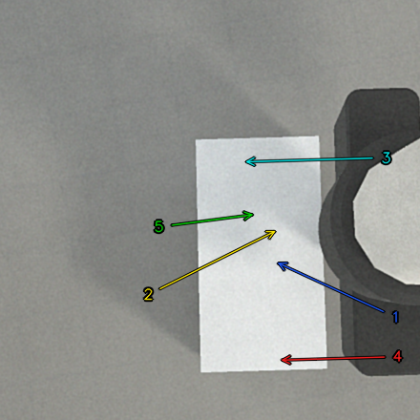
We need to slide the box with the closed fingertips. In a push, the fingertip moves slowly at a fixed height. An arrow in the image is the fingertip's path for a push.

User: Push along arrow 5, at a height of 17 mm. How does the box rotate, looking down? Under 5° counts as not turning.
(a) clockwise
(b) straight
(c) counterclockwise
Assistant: a
